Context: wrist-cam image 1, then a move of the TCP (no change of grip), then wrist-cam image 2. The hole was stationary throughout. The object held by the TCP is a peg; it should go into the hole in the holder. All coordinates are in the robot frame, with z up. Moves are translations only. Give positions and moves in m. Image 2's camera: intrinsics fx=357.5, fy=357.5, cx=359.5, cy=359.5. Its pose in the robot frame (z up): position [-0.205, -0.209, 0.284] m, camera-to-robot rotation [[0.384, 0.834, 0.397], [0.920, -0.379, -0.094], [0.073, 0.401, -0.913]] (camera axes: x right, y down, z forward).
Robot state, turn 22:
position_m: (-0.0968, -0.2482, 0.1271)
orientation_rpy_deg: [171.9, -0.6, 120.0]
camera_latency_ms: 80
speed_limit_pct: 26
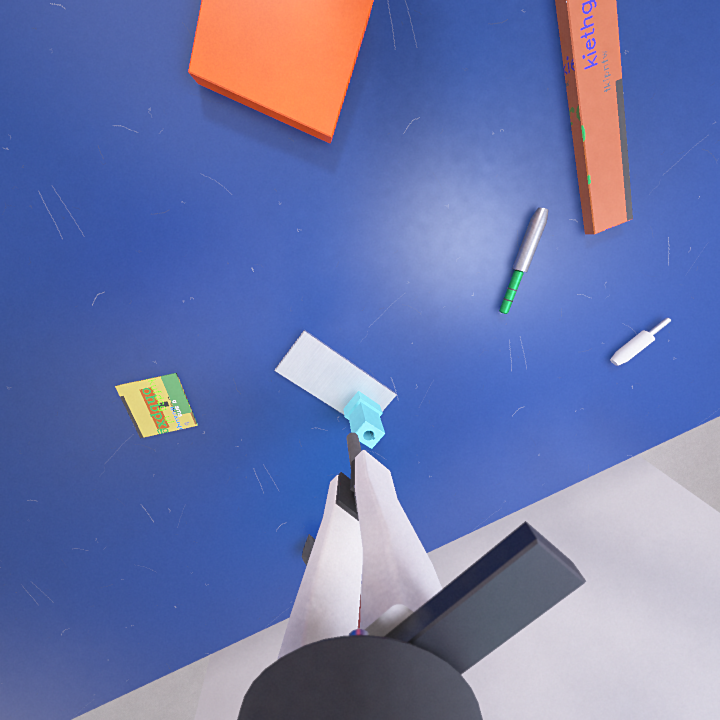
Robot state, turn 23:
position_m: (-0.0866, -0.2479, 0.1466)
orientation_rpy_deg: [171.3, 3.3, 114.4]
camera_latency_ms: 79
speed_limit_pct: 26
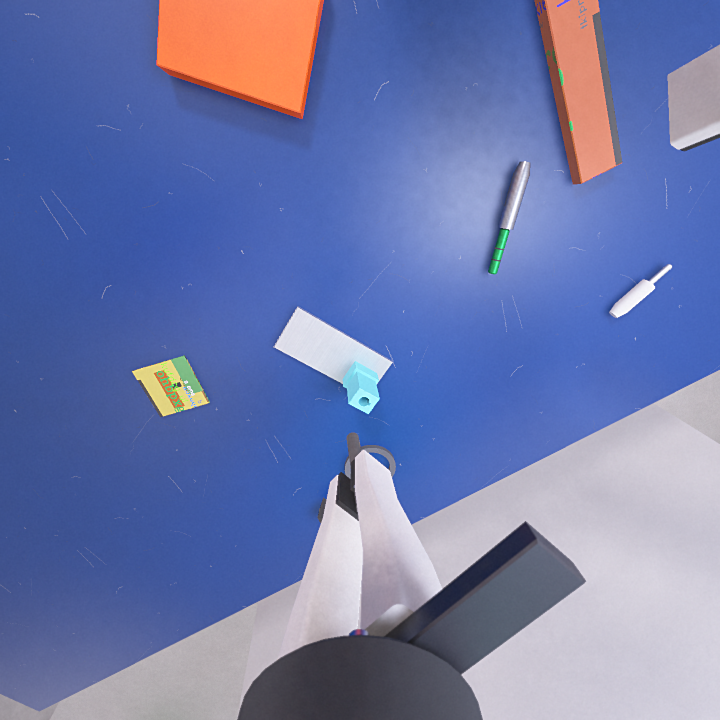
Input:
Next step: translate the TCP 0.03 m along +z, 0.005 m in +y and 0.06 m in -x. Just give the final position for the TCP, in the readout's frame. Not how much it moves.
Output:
(-0.1466, -0.2429, 0.1766)
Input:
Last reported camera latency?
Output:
79 ms
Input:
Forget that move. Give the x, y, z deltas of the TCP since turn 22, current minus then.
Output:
(0.0102, 0.0003, 0.0195)
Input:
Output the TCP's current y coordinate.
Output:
-0.2479 m
